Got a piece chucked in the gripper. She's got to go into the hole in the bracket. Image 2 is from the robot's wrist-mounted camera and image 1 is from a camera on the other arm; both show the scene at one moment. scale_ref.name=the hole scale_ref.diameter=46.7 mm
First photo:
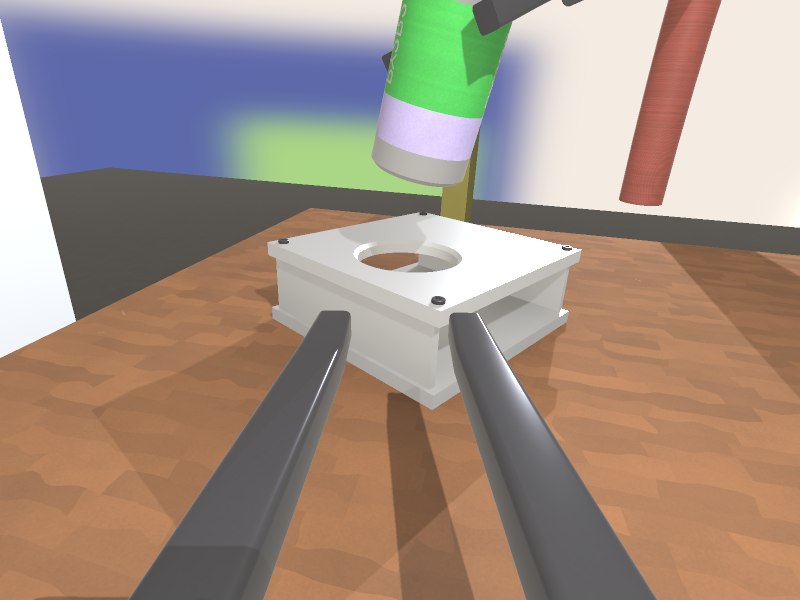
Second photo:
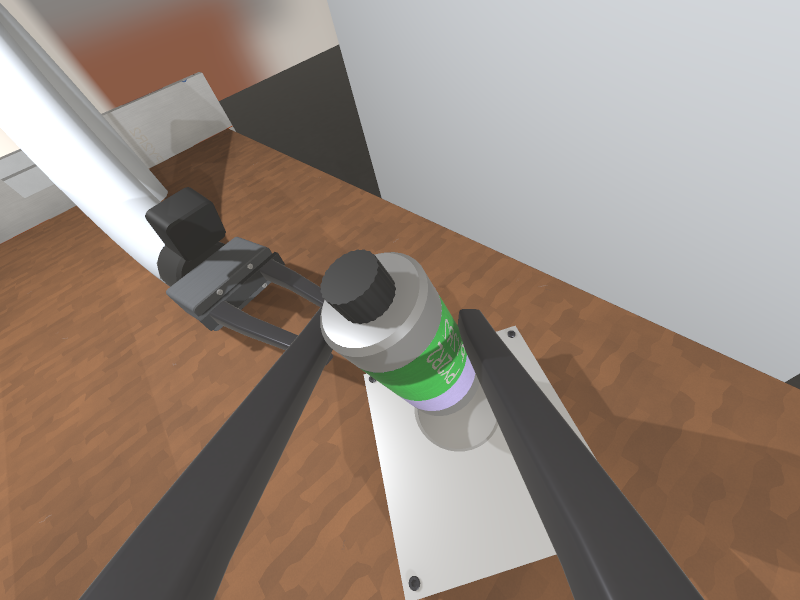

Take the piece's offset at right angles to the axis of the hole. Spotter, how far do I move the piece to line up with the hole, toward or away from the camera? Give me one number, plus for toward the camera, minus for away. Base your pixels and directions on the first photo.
-5 mm
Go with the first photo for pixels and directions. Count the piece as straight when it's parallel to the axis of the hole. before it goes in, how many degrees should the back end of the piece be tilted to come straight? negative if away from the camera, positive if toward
-8°
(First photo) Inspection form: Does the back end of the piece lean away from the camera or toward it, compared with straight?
The back end leans 8° toward the camera.
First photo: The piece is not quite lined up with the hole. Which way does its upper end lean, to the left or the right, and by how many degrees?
To the right, 11°
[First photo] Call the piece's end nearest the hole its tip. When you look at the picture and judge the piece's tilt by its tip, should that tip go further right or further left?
The tip should go further right.
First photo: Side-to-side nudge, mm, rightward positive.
-2 mm
